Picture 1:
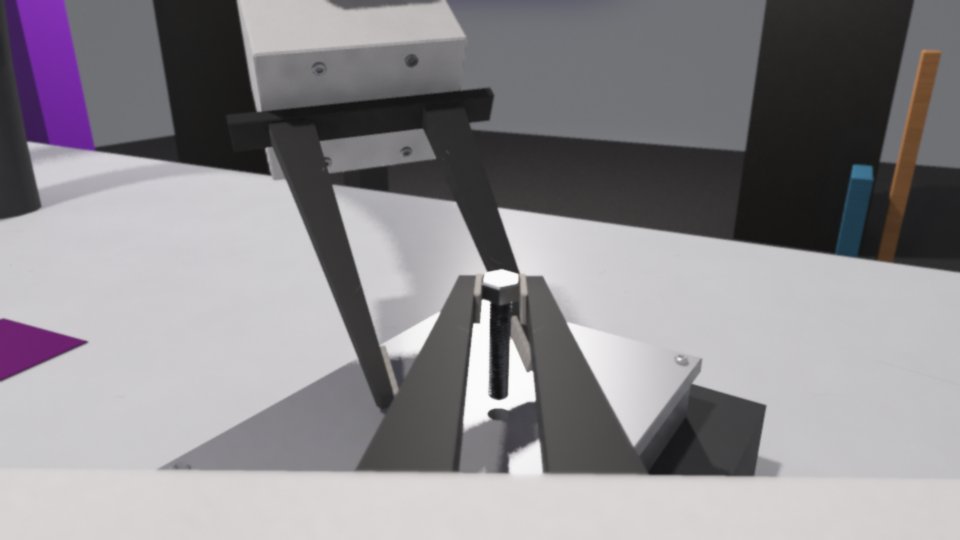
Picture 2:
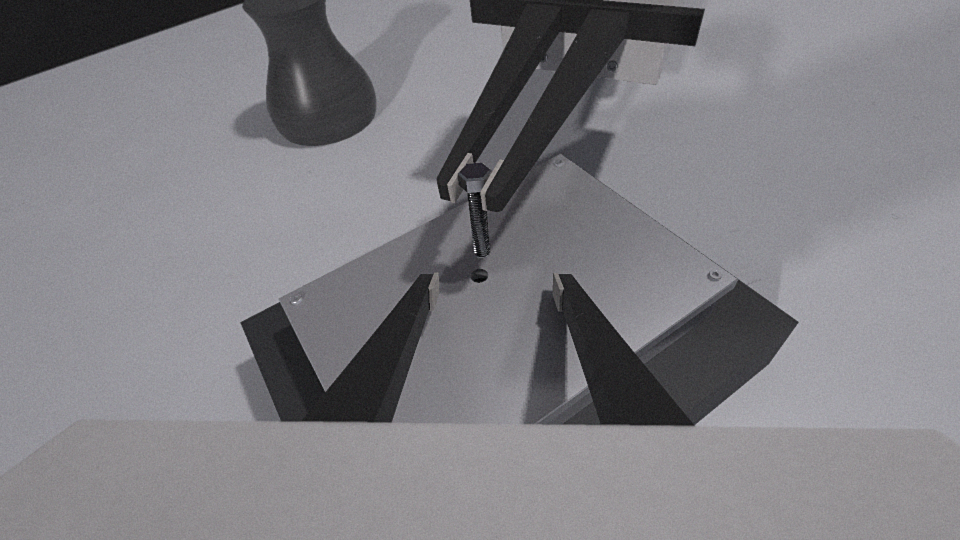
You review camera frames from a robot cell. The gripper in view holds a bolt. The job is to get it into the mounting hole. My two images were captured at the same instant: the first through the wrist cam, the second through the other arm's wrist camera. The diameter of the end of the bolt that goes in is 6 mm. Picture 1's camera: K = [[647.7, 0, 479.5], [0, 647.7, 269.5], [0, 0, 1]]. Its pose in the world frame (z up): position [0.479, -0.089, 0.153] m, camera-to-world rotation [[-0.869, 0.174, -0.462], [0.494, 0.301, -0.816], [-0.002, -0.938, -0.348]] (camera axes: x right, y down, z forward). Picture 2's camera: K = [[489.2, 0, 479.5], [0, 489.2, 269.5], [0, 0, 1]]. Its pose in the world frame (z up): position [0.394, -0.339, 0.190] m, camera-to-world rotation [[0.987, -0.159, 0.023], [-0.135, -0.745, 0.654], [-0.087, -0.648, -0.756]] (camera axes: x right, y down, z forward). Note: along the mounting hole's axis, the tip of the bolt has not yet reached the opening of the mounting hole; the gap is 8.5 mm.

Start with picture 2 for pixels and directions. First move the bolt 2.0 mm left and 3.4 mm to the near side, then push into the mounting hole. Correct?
Not yet. Swing the bolt's rear end 4° to the near side, pivoting on its leading end. Then make that move, and slide it straight in.
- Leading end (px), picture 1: (498, 394)
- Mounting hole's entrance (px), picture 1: (498, 413)
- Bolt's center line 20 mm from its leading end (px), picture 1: (499, 330)
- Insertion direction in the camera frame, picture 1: [0.00, 0.94, 0.35]
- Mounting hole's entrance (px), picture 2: (479, 275)
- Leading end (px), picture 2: (481, 252)
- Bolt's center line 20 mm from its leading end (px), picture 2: (477, 208)
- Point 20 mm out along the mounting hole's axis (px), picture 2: (474, 237)
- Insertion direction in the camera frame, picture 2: [0.09, 0.65, 0.76]
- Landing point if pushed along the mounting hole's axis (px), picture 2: (483, 268)
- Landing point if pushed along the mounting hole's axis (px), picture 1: (498, 421)
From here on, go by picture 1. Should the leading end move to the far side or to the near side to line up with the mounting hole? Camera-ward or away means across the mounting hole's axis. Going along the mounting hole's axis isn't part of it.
Far side
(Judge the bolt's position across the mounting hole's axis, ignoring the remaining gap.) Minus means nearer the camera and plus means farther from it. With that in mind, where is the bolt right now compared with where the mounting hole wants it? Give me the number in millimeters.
-3.9 mm
